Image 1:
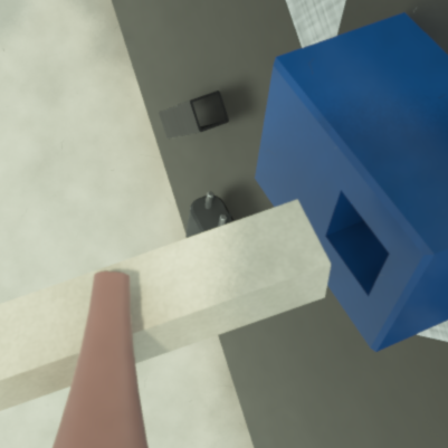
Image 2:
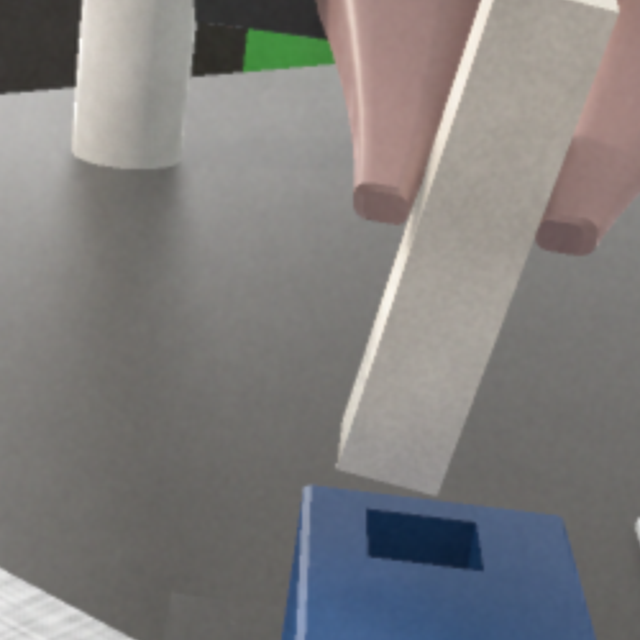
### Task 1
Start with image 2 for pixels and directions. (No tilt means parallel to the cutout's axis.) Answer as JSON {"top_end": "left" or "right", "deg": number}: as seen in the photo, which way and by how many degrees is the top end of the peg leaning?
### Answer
{"top_end": "right", "deg": 9}

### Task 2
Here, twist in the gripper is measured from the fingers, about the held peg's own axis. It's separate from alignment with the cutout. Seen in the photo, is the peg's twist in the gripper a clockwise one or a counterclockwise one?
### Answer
It's a counterclockwise twist.

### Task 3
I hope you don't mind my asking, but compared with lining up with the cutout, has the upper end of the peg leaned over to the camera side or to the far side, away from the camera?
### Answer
Camera side

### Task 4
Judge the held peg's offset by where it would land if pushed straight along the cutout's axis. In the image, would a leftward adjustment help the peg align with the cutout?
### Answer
No

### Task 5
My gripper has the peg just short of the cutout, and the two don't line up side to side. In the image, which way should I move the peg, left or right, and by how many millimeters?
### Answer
Right, 6 mm
